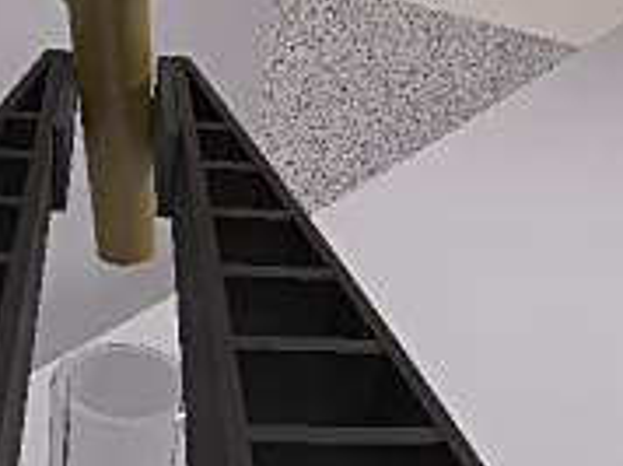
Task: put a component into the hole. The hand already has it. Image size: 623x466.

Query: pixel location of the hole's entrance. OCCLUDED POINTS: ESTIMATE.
(125, 382)
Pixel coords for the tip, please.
(126, 251)
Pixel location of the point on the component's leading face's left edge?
(96, 252)
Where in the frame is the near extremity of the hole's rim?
(122, 417)
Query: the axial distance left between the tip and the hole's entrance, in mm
20.3 mm
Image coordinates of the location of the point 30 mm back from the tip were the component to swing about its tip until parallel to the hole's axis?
(140, 56)
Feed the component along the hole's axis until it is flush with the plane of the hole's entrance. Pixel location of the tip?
(118, 364)
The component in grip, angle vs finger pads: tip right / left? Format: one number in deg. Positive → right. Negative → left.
7
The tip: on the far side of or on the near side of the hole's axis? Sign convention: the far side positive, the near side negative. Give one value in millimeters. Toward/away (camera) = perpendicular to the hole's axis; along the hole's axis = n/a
4.9
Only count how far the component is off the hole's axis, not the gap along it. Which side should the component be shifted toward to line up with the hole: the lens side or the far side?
the lens side
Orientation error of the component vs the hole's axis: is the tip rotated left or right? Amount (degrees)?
right, 7°
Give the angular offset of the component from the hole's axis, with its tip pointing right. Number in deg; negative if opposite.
7
